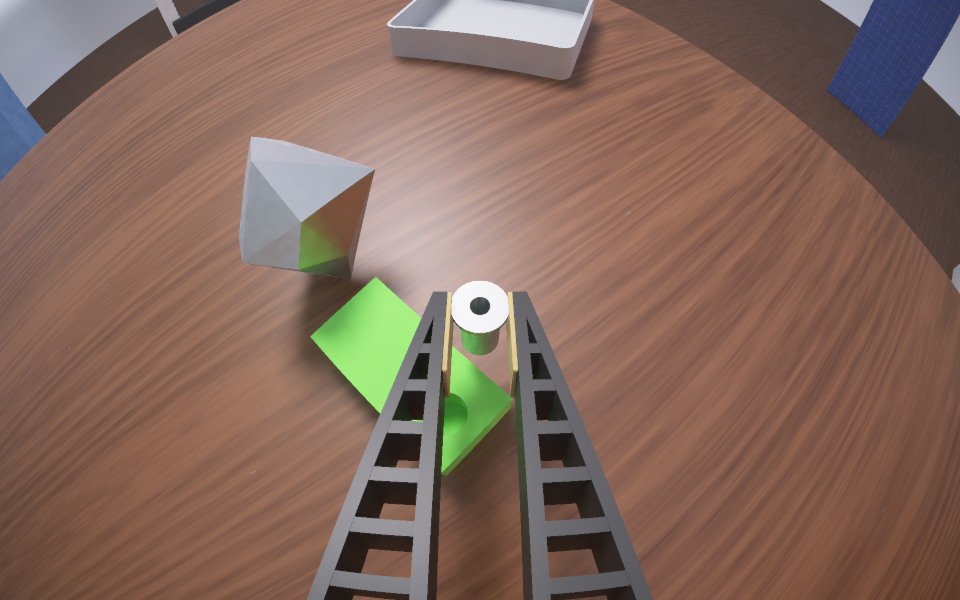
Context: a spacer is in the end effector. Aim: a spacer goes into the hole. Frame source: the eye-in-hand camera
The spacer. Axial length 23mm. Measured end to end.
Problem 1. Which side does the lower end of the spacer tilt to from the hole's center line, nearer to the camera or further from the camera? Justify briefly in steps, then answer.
If it were straight, the spacer would be seen about 22° from end-on
It's seen about 24° from end-on
Its tail end leans 24 - 22 = 2° further from the camera, so its lower end points nearer to the camera
Final answer: nearer

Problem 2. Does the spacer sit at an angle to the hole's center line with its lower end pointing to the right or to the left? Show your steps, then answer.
Lower end at (480, 338)
20 mm back along its center line: (480, 310)
If it were straight, that would be at (478, 313)
The difference has a component of 2.3 px to the right
At about 3.34 px/mm, that's 2.3 / 3.34 = 0.7 mm
Its tail end leans asin(0.7 / 20) = 2° that way, so its lower end points to the left
Final answer: left

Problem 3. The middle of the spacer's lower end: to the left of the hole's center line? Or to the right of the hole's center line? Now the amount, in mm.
right, 17.3 mm

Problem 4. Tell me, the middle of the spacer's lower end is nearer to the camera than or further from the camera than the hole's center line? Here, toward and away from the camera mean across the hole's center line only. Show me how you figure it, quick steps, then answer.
Lower end at (480, 338), hole at (445, 413)
Gap along the axis ≈ 10.0 mm
Pushed straight in, it lands at (480, 348)
Its miss has a component of 56.3 px further from the camera
Scale that way ≈ 2.7 px/mm
Offset = 56.3 / 2.7 = 20.9 mm
Final answer: further
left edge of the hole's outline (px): (423, 418)
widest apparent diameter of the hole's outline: 44 px
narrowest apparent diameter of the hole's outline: 43 px
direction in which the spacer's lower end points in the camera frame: [0.00, 0.49, 0.87]
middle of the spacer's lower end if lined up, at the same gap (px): (442, 407)
